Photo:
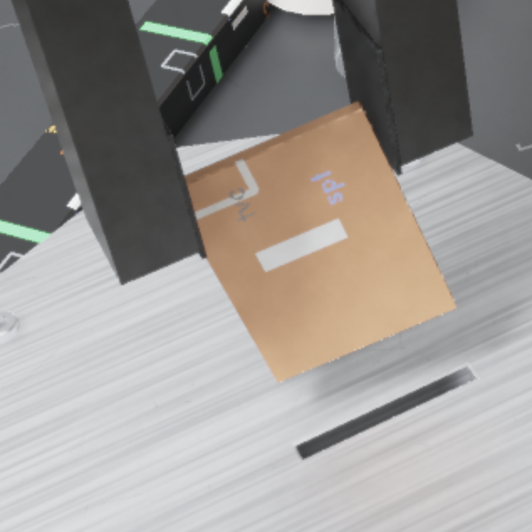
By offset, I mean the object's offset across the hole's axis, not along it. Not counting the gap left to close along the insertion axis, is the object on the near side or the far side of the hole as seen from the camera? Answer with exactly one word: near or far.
far
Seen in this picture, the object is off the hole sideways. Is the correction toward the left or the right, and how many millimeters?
Toward the right, 0.8 mm
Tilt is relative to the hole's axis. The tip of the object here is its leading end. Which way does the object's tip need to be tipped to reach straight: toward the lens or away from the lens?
Away from the lens, by 8°.
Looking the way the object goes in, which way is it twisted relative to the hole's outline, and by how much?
Clockwise, 14°
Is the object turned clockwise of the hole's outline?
Yes.
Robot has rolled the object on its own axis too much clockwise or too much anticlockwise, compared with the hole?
clockwise
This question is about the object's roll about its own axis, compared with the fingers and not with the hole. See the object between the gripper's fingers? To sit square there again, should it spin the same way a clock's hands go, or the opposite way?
It should spin the opposite way to a clock's hands, by 15°.
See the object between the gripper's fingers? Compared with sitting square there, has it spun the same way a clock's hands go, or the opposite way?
It has spun the same way as a clock's hands, by 15°.
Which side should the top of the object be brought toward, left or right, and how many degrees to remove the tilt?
Right, 13°
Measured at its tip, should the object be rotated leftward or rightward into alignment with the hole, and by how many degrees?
Leftward, 13°
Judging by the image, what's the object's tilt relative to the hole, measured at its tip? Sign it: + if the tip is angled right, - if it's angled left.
13°
